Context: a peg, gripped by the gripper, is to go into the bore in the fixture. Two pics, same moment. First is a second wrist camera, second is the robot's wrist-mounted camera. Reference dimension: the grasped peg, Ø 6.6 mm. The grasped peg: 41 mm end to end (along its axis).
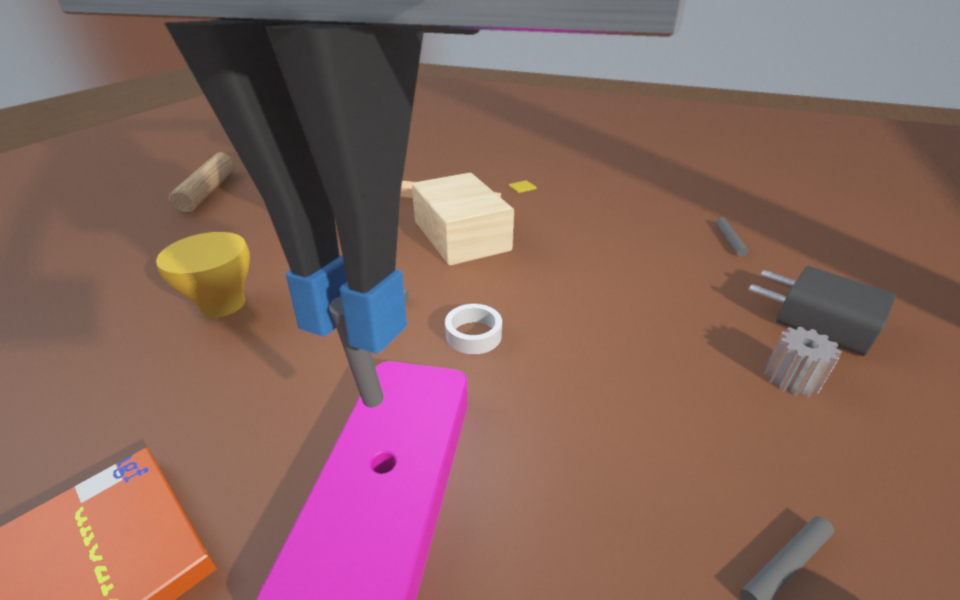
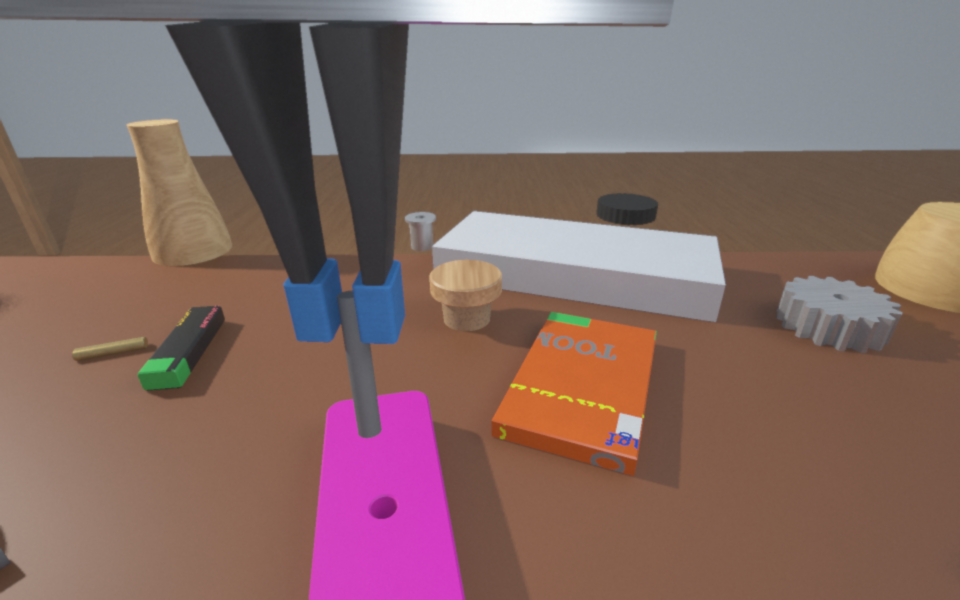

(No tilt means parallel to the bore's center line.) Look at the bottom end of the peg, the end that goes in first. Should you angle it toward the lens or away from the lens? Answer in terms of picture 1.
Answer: toward
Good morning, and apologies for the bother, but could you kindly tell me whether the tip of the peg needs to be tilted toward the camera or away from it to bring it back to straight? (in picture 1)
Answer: Toward
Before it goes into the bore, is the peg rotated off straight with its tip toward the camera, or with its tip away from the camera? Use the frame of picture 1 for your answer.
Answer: It's rotated with its tip away from the camera.
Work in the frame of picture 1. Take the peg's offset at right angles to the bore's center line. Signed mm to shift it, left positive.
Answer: 0.7 mm
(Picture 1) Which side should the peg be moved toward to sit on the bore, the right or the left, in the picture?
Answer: left
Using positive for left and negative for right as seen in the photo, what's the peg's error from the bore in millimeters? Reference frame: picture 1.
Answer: -0.7 mm
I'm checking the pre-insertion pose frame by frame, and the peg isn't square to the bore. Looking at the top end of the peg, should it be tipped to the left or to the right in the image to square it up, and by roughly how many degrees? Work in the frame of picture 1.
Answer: To the right, about 4°
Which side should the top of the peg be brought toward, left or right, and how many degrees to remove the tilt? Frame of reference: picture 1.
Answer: Right, 4°
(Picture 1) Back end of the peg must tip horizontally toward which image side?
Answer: Right
